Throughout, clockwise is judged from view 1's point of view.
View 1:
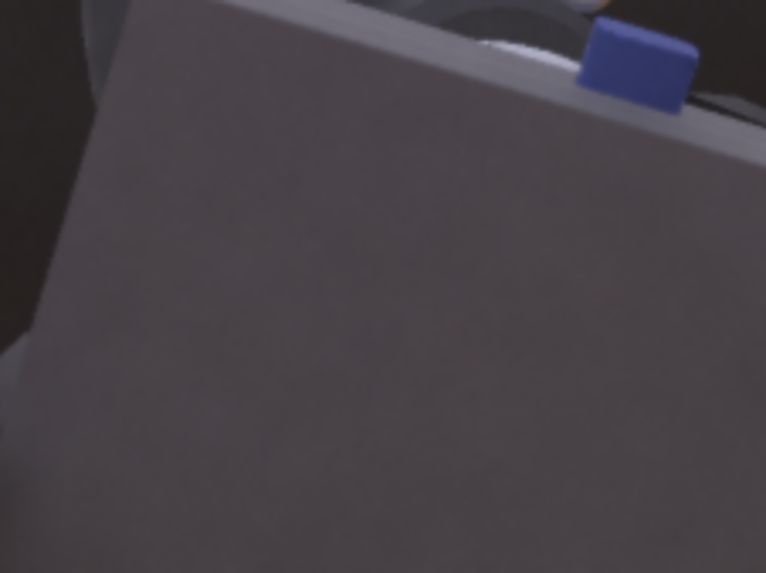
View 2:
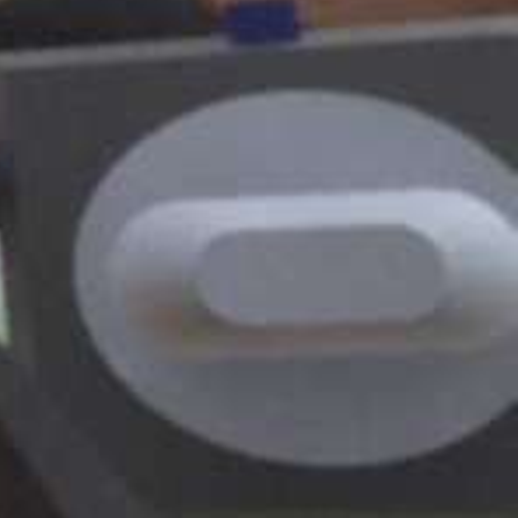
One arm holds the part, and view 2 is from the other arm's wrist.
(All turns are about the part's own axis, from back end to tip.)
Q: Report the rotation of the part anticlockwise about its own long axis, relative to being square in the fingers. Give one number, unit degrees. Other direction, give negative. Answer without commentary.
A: -15.2
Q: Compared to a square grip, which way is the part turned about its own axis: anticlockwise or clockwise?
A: Clockwise
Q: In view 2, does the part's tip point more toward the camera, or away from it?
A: Toward
